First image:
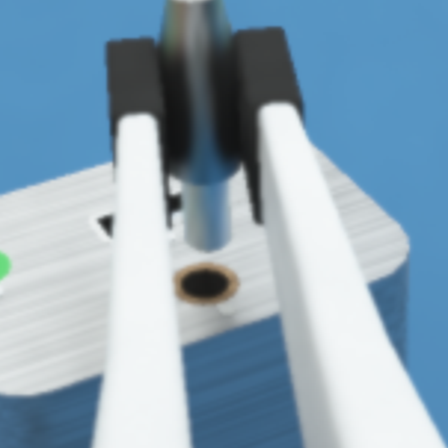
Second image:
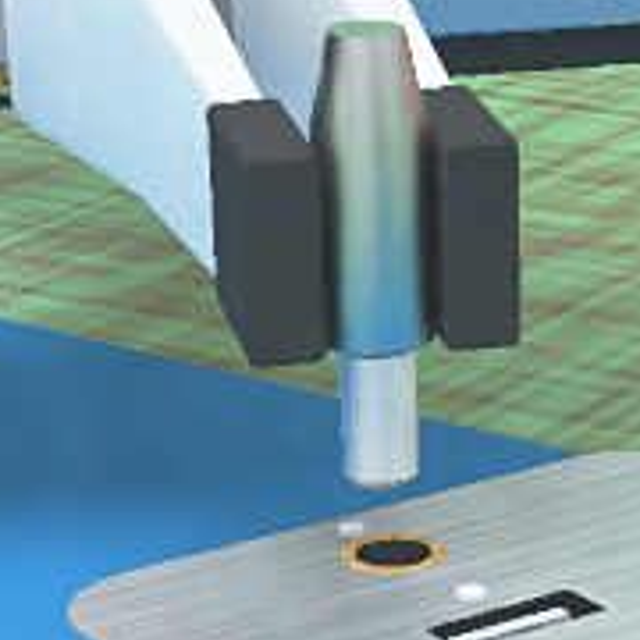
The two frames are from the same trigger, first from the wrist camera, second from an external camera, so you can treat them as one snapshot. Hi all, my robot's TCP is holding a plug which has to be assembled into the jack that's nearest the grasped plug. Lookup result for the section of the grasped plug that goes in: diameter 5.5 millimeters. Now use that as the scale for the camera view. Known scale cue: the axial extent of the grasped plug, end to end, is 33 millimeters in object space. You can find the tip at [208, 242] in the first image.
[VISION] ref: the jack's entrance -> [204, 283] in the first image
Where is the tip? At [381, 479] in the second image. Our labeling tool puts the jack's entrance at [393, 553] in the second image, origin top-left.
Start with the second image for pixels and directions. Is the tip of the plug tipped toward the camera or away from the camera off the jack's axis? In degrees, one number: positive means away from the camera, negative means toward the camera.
0

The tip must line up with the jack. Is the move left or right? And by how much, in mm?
right, 1 mm

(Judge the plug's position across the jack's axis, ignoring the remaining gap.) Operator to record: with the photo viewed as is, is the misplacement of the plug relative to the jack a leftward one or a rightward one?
Leftward
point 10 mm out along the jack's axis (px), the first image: [200, 214]
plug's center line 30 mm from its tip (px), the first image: [194, 16]
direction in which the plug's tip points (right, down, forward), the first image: [0.10, 0.88, 0.47]
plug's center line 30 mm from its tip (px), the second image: [367, 76]
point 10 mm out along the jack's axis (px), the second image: [389, 425]
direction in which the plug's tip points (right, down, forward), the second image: [0.02, 0.92, 0.38]
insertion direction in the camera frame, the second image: [0.02, 0.92, 0.38]
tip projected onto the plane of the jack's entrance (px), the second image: [384, 554]
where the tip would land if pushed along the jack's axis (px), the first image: [211, 283]

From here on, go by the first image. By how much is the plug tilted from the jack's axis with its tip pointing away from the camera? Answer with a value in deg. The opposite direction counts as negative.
0
